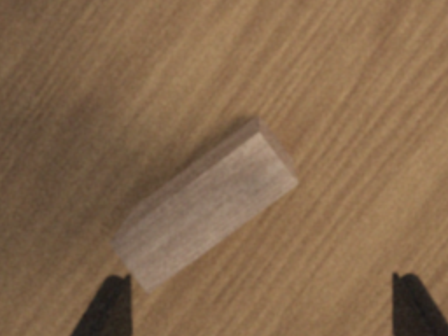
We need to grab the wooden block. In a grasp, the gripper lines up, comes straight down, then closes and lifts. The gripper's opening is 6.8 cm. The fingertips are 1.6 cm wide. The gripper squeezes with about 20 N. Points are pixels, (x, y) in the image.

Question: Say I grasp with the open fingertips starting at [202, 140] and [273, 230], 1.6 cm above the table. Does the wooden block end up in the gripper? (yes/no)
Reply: yes
